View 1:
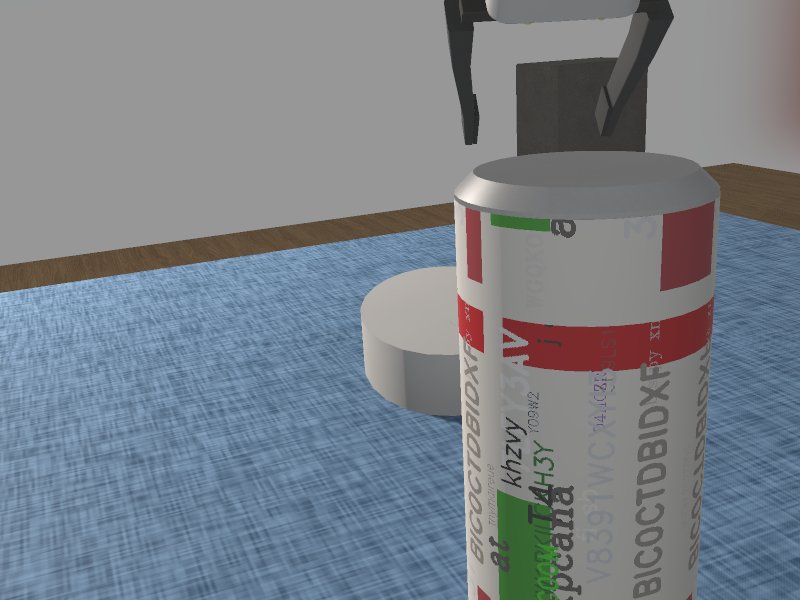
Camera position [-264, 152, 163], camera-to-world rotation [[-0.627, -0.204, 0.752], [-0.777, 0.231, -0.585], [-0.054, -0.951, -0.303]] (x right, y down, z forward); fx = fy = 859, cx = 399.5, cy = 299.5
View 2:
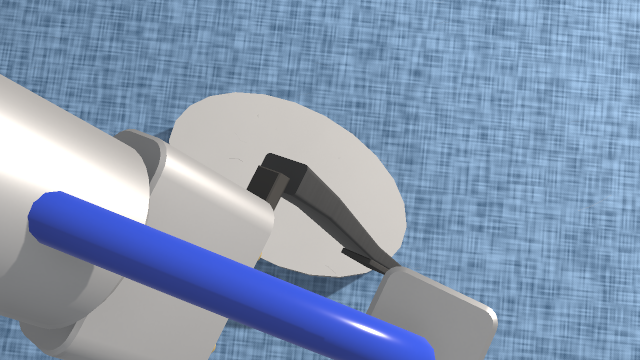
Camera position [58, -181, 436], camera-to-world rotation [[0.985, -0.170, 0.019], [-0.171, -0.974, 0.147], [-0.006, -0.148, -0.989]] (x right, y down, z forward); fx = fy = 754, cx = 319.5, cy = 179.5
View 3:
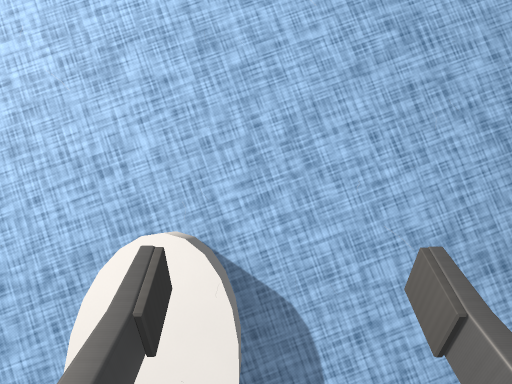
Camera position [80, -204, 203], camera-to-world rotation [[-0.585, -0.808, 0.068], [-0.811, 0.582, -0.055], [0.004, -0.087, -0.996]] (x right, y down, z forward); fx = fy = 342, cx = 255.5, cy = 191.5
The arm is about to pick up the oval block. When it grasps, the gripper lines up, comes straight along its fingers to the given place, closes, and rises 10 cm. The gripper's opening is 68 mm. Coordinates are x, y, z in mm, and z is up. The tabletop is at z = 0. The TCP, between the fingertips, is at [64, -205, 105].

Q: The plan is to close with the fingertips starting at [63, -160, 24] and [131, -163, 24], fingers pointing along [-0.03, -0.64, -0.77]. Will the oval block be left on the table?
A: Yes.
